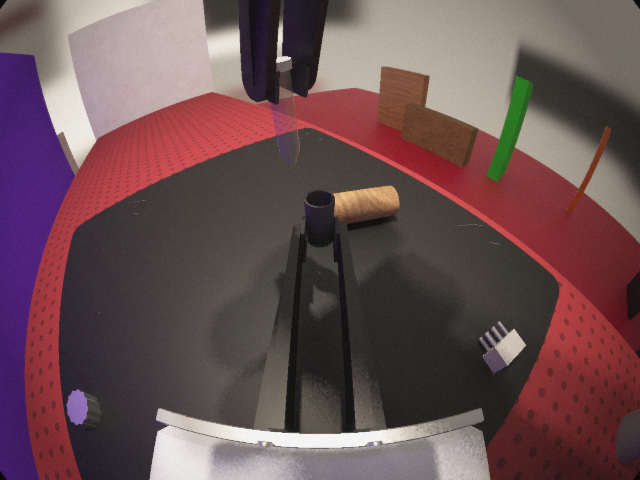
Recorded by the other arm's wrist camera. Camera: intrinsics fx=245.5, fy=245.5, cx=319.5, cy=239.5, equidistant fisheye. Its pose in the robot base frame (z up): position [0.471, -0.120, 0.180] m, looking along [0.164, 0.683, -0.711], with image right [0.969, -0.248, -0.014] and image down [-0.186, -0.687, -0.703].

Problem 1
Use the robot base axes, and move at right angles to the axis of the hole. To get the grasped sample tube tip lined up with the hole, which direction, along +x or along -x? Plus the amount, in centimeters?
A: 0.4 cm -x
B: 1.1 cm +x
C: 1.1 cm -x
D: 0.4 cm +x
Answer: B
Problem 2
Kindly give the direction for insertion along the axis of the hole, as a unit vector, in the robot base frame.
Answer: [0.00, 0.00, -1.00]
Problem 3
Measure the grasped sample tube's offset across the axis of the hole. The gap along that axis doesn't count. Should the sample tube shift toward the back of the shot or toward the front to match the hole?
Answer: Toward the front
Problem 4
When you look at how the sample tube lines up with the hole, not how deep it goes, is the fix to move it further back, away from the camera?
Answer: No
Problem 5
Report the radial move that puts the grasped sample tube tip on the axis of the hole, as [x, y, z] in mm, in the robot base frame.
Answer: [11.0, -23.2, 0.1]
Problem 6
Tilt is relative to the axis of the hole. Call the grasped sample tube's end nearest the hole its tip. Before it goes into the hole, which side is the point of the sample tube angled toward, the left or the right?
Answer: It's angled toward the right.
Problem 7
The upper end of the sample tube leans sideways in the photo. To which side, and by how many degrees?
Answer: Left, 3°
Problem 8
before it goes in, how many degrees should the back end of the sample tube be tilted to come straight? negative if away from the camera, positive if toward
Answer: -9°
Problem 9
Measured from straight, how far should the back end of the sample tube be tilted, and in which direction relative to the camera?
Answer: 9°, away from the camera
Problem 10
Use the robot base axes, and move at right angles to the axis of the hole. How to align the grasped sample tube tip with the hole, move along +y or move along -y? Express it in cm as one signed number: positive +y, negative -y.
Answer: -2.3
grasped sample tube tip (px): (292, 165)
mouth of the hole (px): (319, 198)
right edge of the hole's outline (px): (332, 197)
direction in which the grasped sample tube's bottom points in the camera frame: [0.06, 0.59, 0.81]
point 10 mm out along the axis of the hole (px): (319, 183)
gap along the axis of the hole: 1.1 cm
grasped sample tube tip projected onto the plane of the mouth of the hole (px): (293, 180)
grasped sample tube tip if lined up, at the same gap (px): (318, 181)
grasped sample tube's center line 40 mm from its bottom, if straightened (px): (287, 101)
